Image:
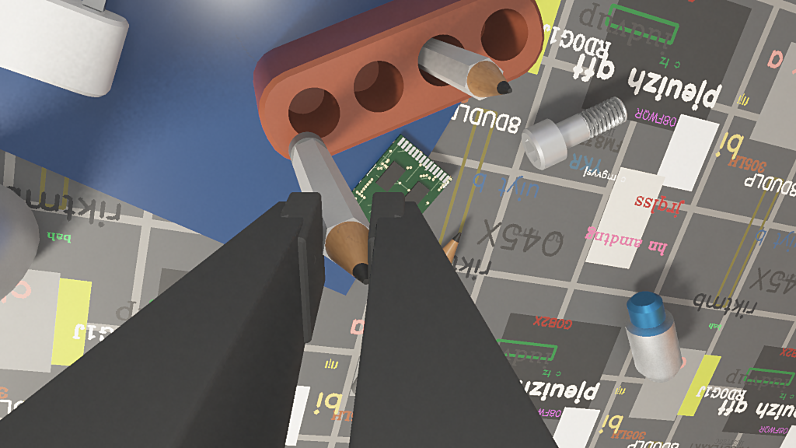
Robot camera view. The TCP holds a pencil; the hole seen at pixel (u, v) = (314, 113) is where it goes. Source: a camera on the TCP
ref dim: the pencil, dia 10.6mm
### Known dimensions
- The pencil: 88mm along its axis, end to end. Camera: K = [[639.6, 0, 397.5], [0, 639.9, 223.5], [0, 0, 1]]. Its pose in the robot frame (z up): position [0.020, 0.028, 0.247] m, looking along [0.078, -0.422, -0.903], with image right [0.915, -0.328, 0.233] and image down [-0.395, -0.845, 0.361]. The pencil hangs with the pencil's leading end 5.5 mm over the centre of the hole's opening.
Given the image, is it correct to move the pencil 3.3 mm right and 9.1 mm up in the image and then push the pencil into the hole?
Yes. It's already straight, so go ahead.

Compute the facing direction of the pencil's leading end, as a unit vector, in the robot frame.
[-0.01, 0.00, -1.00]

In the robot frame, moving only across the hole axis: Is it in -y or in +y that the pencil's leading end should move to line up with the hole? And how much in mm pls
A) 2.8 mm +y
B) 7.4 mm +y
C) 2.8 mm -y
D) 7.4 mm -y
B

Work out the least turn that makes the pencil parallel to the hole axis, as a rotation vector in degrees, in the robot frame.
[0, -1, 0]

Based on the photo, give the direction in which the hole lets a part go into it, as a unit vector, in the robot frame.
[0.00, 0.00, -1.00]

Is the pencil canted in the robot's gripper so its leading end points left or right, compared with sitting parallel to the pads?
Left
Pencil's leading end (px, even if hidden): [306, 149]
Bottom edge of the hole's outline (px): [315, 138]
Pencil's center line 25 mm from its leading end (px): [317, 173]
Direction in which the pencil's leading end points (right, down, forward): [-0.24, -0.35, 0.90]
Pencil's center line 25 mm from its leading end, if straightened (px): [316, 174]
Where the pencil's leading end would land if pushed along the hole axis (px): [304, 144]
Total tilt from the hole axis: 1°
